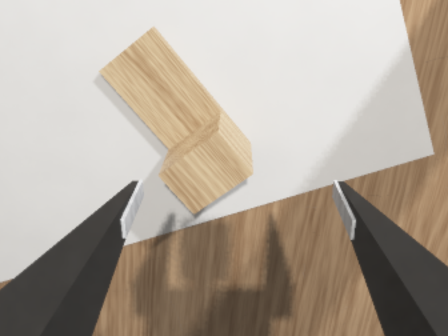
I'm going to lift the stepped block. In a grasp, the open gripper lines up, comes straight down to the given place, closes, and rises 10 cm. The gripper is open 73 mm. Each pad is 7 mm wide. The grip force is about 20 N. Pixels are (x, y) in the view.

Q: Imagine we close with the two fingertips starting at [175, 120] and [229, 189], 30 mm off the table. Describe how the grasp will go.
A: It's held firmly, and lifts cleanly.
